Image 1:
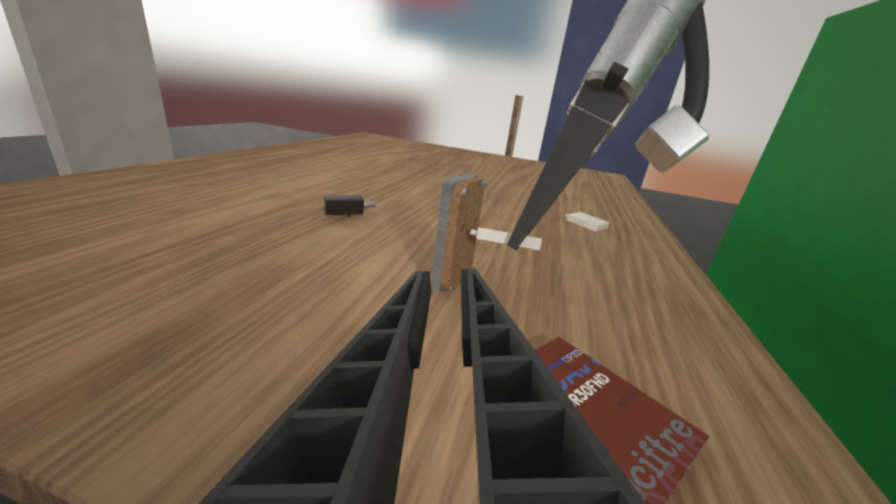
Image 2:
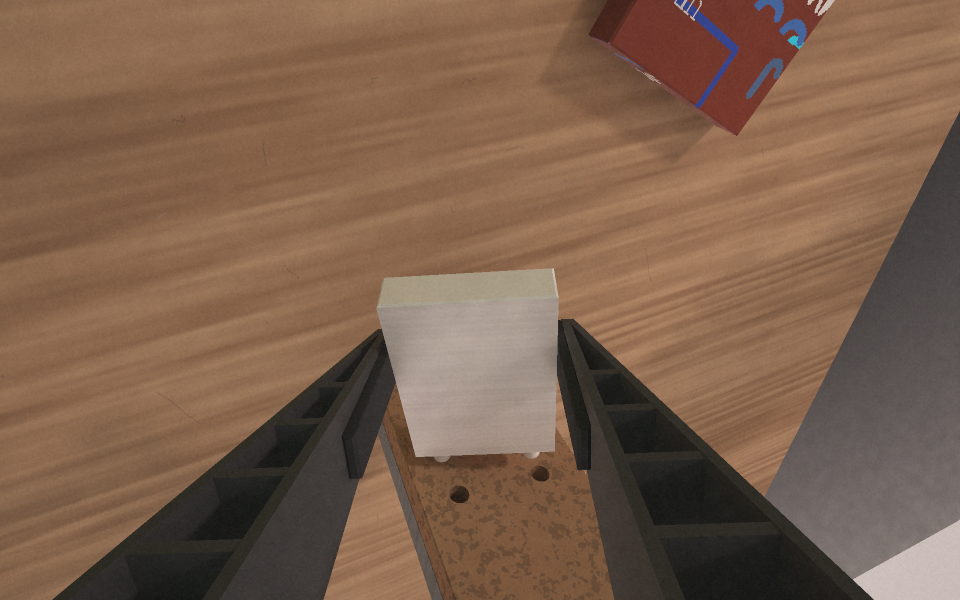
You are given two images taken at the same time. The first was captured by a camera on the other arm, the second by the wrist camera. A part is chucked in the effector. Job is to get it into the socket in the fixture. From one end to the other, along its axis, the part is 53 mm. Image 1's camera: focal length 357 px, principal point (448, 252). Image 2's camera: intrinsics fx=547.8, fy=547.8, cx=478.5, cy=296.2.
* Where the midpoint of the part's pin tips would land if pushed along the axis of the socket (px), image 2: (484, 462)
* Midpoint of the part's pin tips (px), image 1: (472, 232)
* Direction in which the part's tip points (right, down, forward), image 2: [0.08, 0.76, 0.65]
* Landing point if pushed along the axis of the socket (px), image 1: (468, 231)
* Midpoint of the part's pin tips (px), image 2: (486, 454)
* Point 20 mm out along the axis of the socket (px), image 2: (517, 425)
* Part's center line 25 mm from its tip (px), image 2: (478, 387)
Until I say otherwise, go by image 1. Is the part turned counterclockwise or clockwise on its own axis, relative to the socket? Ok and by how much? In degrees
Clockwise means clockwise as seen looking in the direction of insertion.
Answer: 22.5 degrees clockwise
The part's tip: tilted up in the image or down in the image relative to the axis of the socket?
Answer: Down
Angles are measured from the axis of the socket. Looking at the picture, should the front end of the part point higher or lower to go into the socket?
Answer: higher
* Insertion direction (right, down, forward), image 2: [-0.16, 0.82, 0.55]
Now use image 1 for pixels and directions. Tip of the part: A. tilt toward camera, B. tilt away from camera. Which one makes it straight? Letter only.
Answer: B
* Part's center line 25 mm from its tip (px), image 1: (503, 238)
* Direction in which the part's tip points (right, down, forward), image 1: [-0.96, -0.19, 0.20]
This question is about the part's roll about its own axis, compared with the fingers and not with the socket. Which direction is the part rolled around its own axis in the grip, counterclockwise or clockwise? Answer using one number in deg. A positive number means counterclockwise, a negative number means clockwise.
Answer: 0.0
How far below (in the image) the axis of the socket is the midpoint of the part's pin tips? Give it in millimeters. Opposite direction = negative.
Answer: +6
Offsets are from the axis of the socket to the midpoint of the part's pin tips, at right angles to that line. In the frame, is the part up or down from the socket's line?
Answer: It's down from the line in the frame.
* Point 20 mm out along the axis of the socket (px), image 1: (492, 231)
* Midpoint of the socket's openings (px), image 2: (500, 483)
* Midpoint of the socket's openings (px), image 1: (469, 224)
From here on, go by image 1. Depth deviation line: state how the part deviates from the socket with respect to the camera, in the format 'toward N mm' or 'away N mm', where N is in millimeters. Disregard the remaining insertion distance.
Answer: away 4 mm
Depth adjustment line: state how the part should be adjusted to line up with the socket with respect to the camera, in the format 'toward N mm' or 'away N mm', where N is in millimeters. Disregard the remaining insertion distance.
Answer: toward 4 mm
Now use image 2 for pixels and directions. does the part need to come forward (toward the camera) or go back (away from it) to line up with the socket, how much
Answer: forward, 5 mm
